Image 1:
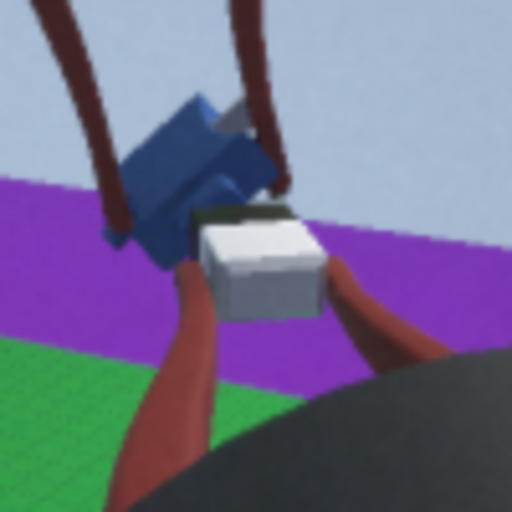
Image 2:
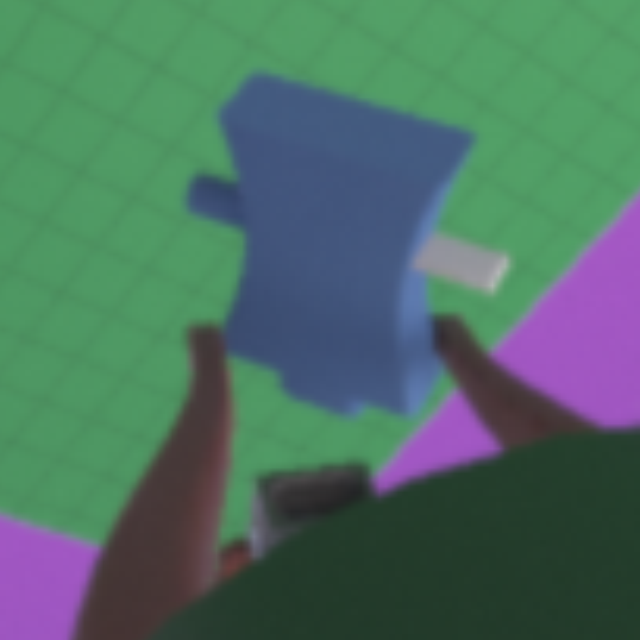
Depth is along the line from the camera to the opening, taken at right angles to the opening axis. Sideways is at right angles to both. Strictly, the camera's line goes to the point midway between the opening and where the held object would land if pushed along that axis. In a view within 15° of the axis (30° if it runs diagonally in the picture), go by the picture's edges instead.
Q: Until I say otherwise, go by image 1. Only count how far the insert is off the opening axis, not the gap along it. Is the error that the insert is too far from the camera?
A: Yes
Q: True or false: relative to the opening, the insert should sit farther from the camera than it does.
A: False
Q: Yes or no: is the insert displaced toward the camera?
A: No
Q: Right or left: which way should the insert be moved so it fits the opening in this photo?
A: right
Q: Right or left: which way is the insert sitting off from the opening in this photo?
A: left
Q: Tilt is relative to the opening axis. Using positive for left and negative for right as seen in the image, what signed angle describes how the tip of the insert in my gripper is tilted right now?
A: -3°
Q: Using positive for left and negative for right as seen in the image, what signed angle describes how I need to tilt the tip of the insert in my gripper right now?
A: 3°
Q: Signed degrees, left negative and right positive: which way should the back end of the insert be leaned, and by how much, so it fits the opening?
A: +3°
